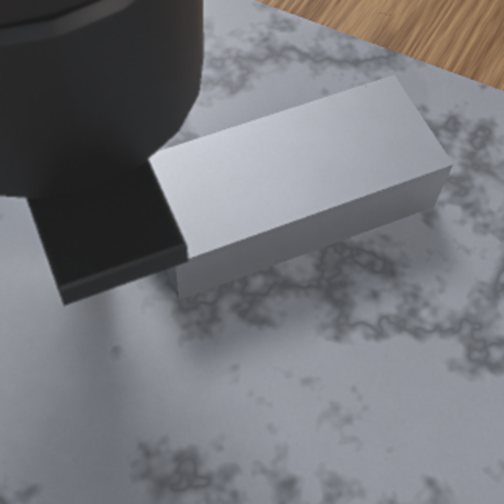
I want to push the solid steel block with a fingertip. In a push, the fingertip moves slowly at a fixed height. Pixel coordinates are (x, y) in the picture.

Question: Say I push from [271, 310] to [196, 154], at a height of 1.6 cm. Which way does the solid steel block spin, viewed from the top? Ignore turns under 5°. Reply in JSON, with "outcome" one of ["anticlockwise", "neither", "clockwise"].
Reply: {"outcome": "clockwise"}
